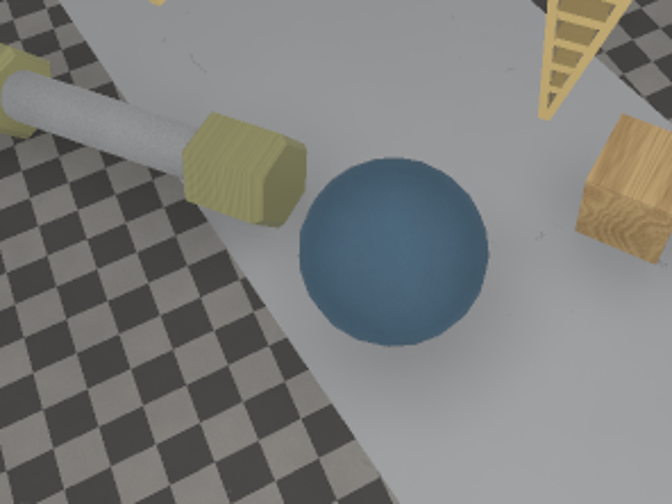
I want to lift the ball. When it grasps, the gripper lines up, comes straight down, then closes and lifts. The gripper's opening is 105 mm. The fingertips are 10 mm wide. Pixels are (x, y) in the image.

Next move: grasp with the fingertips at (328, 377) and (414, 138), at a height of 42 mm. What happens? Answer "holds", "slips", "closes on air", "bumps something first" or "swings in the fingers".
holds
